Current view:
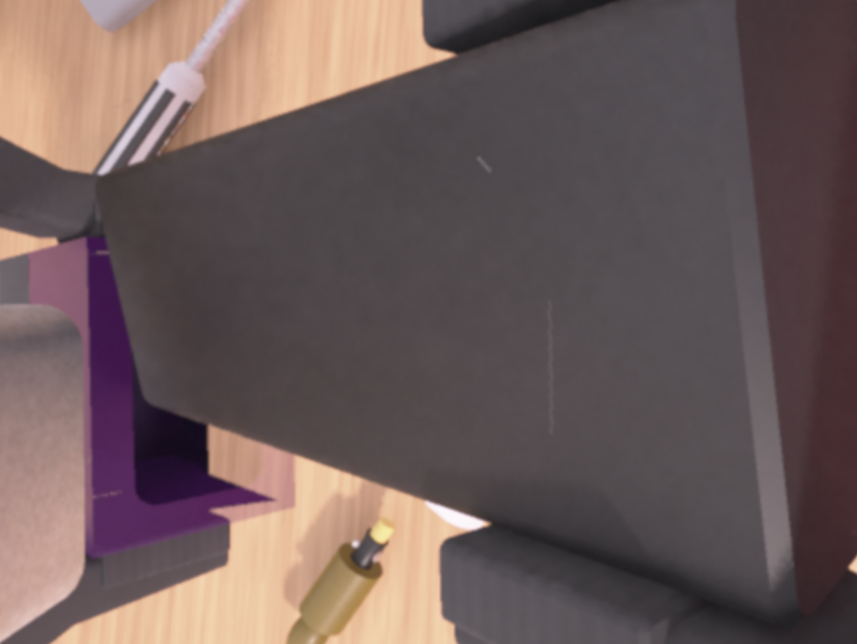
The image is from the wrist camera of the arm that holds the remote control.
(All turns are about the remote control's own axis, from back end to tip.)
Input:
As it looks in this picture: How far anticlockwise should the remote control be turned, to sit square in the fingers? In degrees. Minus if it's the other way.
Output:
-11
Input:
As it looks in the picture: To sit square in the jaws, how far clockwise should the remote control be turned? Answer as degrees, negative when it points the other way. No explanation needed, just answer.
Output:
11
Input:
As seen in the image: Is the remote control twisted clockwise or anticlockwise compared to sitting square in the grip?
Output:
Anticlockwise
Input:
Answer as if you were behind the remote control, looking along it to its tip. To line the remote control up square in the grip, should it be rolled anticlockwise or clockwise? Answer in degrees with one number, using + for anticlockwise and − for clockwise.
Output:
-11
